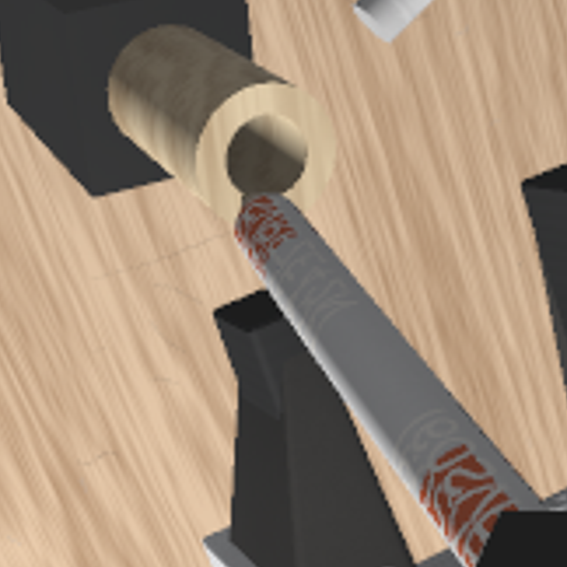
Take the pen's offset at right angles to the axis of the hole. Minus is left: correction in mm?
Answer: 7.5 mm
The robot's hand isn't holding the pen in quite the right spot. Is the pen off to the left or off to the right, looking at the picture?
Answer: It's off to the left.
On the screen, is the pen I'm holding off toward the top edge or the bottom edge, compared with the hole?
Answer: bottom
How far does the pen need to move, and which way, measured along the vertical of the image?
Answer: 1.1 mm toward the top
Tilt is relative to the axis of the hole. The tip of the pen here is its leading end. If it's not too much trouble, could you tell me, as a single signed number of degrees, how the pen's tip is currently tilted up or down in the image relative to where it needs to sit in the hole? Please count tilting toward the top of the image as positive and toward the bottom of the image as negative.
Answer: +4°
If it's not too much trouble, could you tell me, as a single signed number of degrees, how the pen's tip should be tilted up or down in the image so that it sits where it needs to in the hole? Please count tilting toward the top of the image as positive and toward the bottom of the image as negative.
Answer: -4°
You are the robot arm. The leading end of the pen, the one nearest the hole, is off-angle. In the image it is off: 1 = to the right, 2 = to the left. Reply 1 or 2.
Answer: 1
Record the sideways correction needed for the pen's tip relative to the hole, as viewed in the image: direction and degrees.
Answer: Left, 6°
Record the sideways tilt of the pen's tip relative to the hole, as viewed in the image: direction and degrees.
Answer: Right, 6°
